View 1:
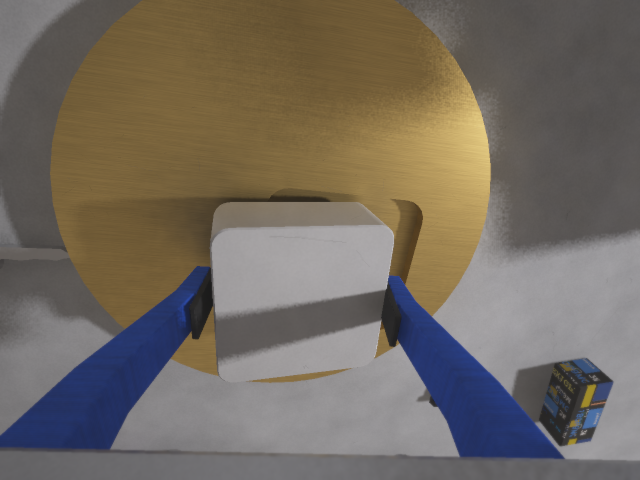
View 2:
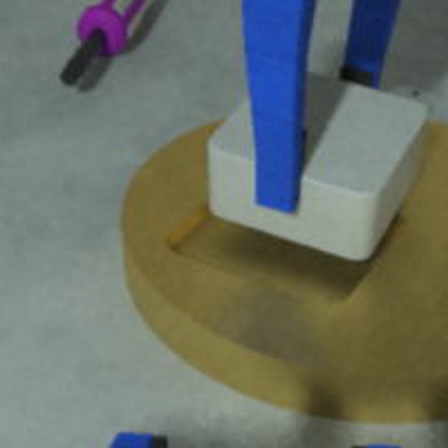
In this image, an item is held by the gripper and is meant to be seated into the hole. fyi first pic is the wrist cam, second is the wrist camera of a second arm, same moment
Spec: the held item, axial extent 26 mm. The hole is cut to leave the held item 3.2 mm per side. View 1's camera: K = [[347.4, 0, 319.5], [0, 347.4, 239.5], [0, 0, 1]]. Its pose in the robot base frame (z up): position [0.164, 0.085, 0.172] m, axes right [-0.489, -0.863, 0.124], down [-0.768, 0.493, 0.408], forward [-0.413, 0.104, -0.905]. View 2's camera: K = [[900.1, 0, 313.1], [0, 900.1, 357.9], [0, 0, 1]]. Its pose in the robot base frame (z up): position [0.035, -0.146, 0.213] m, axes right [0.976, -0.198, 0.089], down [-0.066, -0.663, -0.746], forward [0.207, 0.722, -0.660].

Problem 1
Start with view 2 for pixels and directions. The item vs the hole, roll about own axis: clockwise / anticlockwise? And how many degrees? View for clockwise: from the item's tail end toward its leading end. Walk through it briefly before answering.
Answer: Across its leading end, its midline runs from (241, 166) to (395, 214)
Matched to the hole, that would run from (244, 163) to (392, 217)
So it's rolled about 4° anticlockwise
Final answer: anticlockwise, 4 deg

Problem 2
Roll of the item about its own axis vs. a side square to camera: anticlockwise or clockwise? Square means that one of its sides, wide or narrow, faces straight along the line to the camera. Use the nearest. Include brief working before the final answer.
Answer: Across its leading end, its midline runs from (241, 166) to (395, 214)
Square to the camera, that would run from (233, 182) to (399, 197)
So it's rolled about 20° clockwise
Final answer: clockwise

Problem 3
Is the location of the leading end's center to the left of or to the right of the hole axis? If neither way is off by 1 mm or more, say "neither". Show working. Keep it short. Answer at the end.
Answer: Leading end at (316, 190), hole at (290, 230)
Gap along the axis ≈ 5.5 mm
Pushed straight in, it lands at (315, 203)
Its miss has a component of 22.5 px to the right
Scale that way ≈ 2.95 px/mm
Offset = 22.5 / 2.95 = 7.6 mm
Final answer: right

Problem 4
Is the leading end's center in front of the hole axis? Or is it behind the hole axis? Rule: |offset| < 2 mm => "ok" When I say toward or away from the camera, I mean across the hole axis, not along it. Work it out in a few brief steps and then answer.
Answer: View 2: leading end at (316, 190), hole at (290, 230)
View 1: leading end at (291, 271), hole at (337, 267)
Let g be the gap along the axis, d the offset away from view 2's camera, and s the offset to the right in view 2
s ≈ 7.6 mm
In view 2 it looks 14.4 mm out along the axis: 0.83 g + 0.55 d - 0.01 s = 14.4
In view 1 it looks -17.5 mm across the axis (right is positive): -1.0 d + 0.05 s = -17.5
Solving: g = 5.6 mm, d = 17.9 mm
Final answer: behind

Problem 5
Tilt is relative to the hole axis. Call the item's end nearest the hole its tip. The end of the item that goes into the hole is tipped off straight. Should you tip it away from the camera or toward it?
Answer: toward

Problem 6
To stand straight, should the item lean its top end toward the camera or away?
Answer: away

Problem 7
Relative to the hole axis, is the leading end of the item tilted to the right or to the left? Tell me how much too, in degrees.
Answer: right, 1 deg
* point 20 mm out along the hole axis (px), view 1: (346, 293)
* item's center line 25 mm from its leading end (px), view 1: (303, 306)
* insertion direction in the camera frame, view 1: [-0.12, -0.41, 0.90]
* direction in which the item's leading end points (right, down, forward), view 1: [-0.23, -0.39, 0.89]
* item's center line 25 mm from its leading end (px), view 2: (322, 127)
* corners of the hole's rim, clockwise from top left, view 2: (155, 245), (253, 162), (413, 216), (335, 313)
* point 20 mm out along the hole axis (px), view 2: (294, 177)
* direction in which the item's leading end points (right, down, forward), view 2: [-0.07, 0.67, 0.74]
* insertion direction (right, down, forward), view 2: [-0.09, 0.75, 0.66]
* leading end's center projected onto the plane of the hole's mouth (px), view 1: (291, 264)

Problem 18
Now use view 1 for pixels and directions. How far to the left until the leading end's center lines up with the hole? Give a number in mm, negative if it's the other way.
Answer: -18.5

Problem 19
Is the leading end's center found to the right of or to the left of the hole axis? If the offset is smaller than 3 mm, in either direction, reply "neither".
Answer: left

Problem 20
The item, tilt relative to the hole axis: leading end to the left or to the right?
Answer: left

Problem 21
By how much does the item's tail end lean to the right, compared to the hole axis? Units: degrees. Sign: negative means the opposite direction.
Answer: +6
